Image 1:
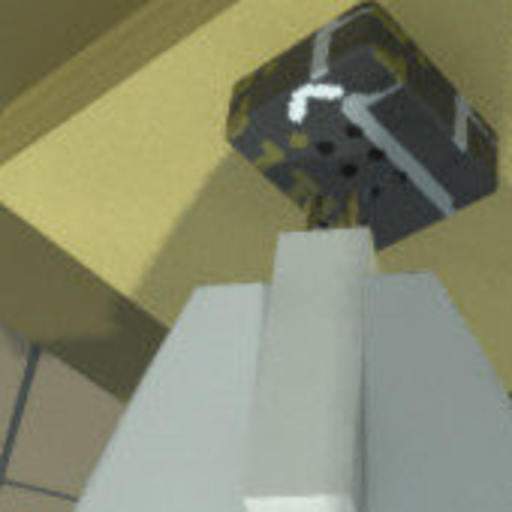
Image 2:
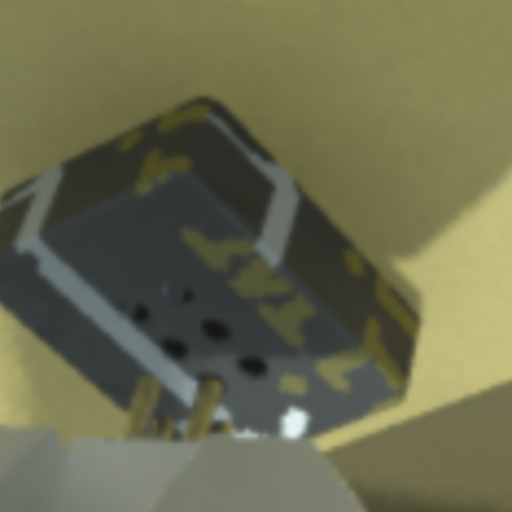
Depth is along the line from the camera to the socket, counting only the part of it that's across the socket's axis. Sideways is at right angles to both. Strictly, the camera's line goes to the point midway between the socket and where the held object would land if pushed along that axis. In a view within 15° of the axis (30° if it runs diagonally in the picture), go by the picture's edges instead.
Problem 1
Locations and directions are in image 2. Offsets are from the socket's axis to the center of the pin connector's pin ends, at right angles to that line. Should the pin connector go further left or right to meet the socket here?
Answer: left
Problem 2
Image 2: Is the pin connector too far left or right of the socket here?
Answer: right
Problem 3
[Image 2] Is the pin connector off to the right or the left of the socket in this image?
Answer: The right
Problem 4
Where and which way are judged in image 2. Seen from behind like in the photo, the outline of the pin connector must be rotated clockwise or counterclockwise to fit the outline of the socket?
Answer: counterclockwise
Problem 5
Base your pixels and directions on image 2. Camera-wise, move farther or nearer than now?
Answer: Farther
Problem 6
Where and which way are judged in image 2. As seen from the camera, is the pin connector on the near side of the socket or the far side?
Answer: near
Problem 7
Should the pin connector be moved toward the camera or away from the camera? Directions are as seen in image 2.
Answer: away from the camera
